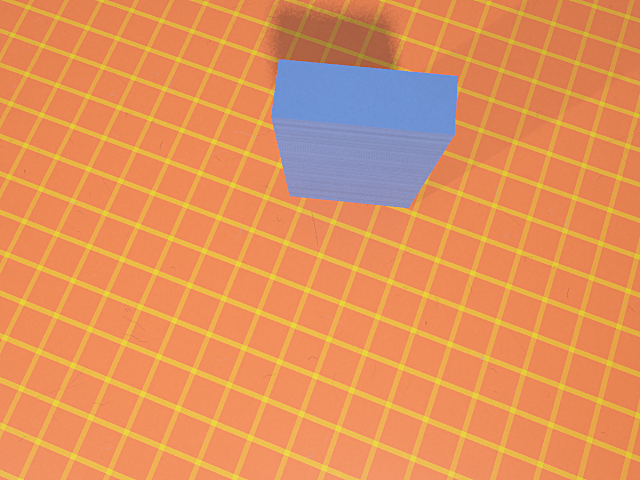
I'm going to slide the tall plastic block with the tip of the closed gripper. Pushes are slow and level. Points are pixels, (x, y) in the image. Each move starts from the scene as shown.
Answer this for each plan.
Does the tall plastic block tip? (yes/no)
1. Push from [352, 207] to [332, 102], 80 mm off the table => yes
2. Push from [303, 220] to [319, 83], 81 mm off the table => yes
